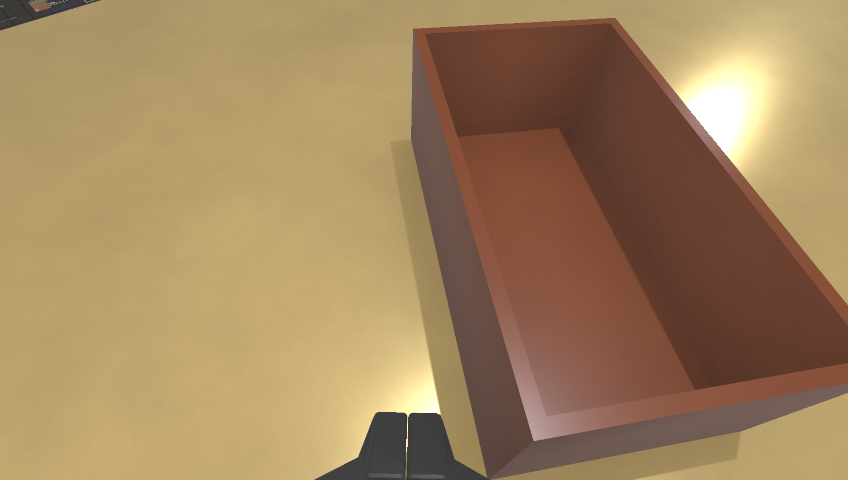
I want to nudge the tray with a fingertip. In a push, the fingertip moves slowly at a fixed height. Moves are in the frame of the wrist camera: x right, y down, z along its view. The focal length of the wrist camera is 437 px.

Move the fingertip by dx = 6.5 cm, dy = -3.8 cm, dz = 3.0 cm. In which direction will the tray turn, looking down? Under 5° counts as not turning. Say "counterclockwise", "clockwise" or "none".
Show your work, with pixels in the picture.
The push goes from [406, 457] to [603, 297].
In the picture, it goes mostly right.
The center of mass is at [556, 222].
The push's line passes below the center of mass.
Pushing right, below the center of mass, turns it counterclockwise.
Answer: counterclockwise

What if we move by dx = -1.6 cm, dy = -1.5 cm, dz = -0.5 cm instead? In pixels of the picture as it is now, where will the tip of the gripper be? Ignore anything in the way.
[344, 406]
